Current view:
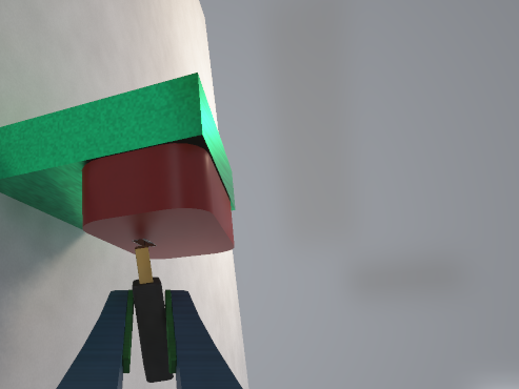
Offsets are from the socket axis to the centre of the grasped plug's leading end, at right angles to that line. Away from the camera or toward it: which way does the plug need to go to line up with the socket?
away

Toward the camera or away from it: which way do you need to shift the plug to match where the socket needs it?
Away

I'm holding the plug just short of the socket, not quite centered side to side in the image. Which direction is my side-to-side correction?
Rightward.

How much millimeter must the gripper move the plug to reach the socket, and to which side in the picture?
1.3 mm to the right

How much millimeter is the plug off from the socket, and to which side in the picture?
1.3 mm to the left

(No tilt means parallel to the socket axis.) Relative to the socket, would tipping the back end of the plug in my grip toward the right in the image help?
No

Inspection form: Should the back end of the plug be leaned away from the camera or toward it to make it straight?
The back end should be leaned 15° toward the camera.

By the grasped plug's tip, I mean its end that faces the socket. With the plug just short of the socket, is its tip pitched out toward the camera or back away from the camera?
Out toward the camera

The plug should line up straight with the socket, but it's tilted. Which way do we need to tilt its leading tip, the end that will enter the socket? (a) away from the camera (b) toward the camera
a
